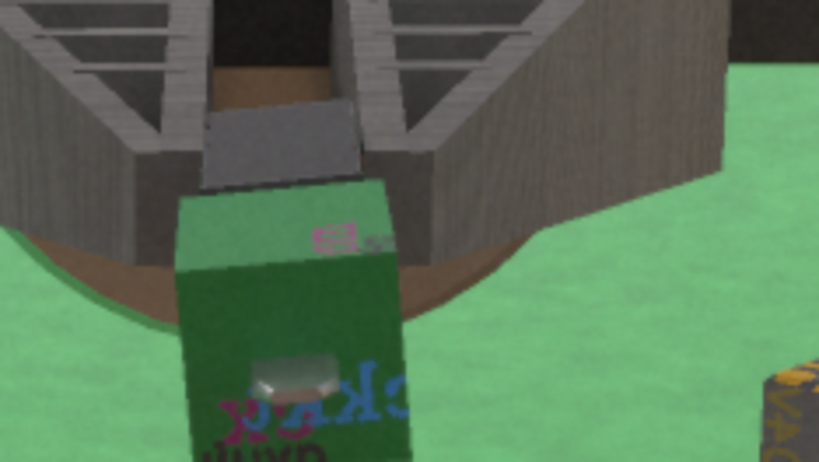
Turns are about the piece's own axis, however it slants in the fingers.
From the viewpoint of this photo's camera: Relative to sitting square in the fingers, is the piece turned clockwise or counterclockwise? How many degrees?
5.4 degrees counterclockwise
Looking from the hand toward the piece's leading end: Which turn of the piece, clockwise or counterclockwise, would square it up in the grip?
Counterclockwise
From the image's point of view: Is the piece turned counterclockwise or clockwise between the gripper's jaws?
Counterclockwise
